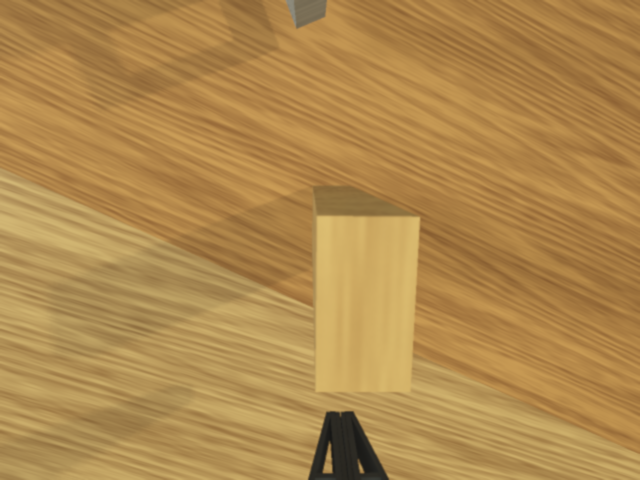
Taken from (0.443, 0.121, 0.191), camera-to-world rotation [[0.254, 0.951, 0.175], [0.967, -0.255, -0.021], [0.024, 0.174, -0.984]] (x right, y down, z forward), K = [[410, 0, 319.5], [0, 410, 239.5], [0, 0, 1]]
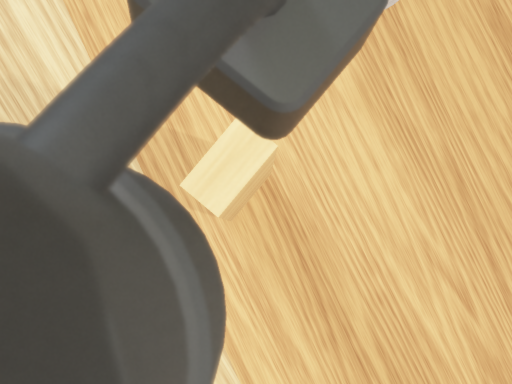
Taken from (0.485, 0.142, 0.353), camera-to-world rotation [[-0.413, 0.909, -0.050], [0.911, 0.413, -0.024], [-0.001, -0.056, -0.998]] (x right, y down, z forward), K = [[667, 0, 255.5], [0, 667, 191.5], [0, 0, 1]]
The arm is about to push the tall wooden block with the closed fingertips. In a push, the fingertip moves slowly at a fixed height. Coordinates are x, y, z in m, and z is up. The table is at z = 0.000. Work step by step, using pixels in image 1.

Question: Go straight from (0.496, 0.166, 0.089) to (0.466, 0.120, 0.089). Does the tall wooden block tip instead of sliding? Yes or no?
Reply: Center of mass: (340, 244)
Path: (525, 321) to (329, 257)
The push is 0.089 m up, and the edge of the base is 0.010 m past the center of mass.
Tipping takes table friction over about 0.1, and most tables have more.
Answer: Yes
